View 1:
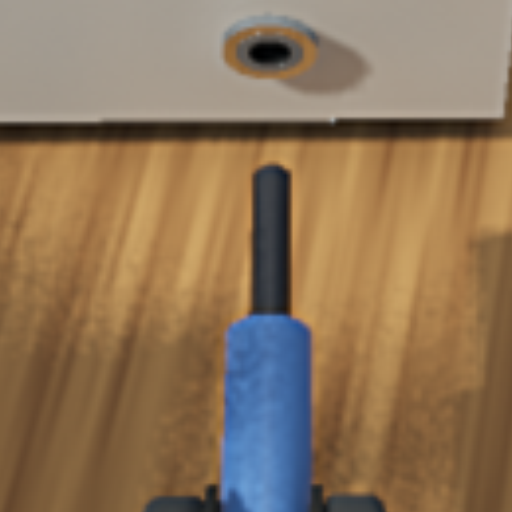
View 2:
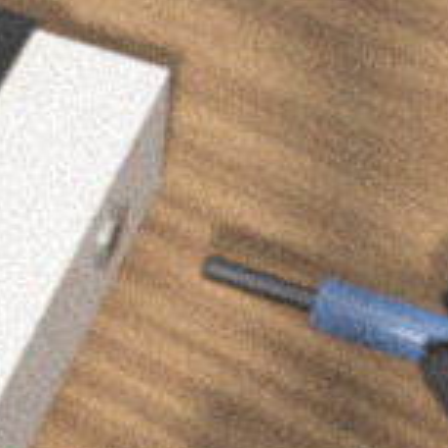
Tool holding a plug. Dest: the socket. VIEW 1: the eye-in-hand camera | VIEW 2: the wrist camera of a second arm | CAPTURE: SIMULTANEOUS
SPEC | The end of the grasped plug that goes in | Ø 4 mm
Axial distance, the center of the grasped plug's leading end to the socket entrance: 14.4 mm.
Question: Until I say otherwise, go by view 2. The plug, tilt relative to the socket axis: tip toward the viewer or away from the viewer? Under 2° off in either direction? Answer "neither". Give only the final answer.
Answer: neither
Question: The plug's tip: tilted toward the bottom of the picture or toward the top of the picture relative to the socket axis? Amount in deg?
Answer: 0.0°
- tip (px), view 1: [272, 170]
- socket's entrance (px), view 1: [269, 53]
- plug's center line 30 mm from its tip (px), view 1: [267, 454]
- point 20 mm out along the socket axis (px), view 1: [266, 220]
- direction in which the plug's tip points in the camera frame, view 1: [-0.01, -0.81, 0.59]
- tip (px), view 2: [204, 265]
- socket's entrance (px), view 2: [114, 239]
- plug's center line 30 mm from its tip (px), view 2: [395, 328]
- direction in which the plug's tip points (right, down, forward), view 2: [-0.92, -0.30, 0.25]
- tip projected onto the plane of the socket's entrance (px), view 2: [115, 236]
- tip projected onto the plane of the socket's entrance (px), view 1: [274, 52]
